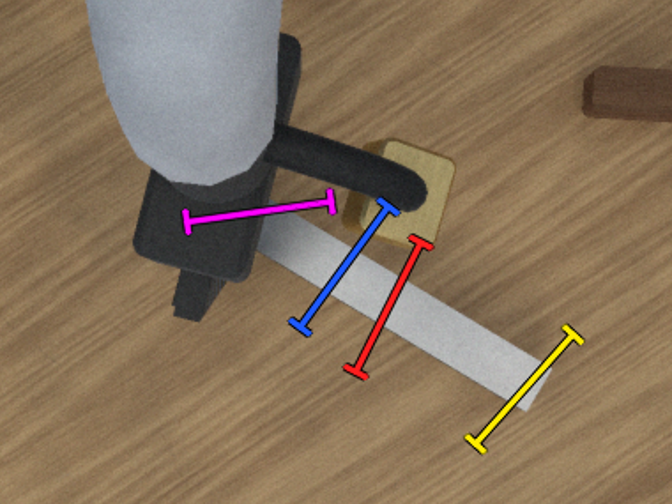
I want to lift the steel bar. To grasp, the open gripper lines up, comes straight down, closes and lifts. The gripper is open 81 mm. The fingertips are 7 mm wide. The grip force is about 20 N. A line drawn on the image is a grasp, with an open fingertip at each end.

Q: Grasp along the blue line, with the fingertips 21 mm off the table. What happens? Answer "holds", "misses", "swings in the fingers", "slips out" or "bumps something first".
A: misses
